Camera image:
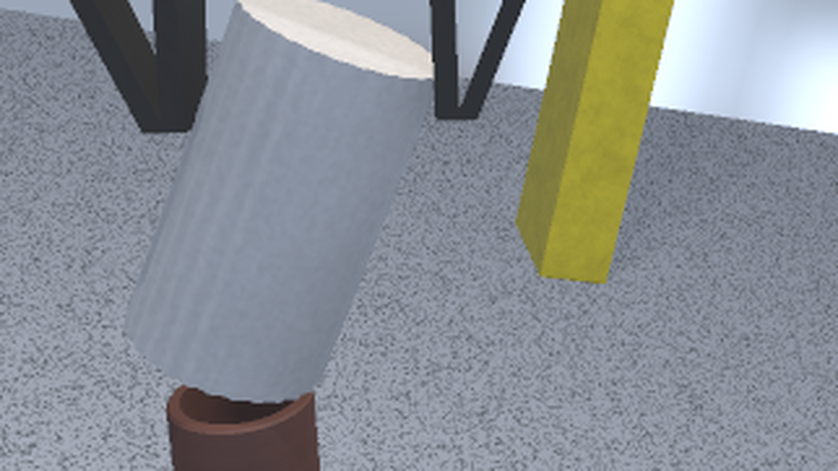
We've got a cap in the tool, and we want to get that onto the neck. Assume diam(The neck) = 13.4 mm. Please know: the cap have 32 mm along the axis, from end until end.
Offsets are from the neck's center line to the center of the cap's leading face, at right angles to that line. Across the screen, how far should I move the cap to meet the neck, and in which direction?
0.8 mm to the right
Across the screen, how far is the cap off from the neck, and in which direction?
0.8 mm to the left
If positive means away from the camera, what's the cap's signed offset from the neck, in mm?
+2.7 mm
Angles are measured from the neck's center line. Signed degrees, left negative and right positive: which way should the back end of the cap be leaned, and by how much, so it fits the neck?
-23°
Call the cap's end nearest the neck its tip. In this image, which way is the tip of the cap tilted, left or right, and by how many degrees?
Left, 23 degrees
